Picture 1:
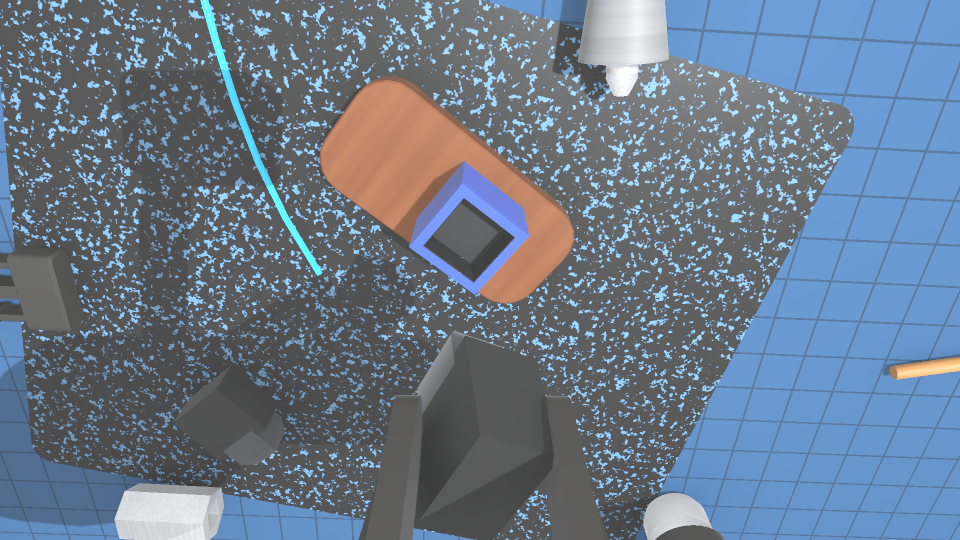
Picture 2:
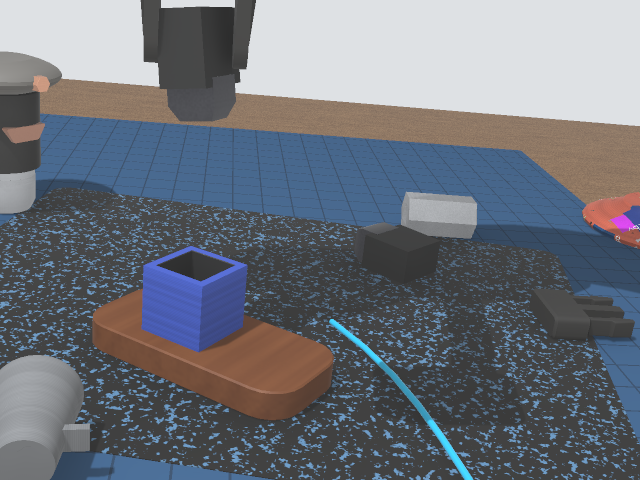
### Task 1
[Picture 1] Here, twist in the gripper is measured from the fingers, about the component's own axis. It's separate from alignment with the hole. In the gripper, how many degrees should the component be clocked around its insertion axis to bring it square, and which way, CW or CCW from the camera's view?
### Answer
27° CCW
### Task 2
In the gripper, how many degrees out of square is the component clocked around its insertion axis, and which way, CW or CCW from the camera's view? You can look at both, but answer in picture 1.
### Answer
27° CW
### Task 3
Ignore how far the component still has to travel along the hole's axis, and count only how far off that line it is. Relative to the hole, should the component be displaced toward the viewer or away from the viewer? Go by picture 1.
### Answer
Toward the viewer
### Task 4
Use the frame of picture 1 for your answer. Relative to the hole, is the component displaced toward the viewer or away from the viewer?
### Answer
Away from the viewer
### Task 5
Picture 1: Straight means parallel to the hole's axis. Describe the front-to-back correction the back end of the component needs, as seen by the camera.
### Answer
Leaning toward the camera
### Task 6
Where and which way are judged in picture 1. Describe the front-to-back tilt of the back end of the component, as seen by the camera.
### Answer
Leaning away from the camera
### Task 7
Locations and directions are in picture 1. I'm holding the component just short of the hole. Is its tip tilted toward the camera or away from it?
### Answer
Toward the camera.
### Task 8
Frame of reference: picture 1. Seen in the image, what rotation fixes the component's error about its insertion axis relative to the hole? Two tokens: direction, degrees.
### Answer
clockwise 12
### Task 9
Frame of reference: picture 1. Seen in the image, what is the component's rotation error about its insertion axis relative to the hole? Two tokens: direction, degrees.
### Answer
anticlockwise 12
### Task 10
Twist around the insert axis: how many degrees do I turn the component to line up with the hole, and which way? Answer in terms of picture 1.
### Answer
12°, clockwise
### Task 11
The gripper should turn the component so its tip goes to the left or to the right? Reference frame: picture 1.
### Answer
So the tip goes to the right.
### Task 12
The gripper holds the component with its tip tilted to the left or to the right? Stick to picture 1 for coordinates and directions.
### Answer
The tip is tilted to the left.
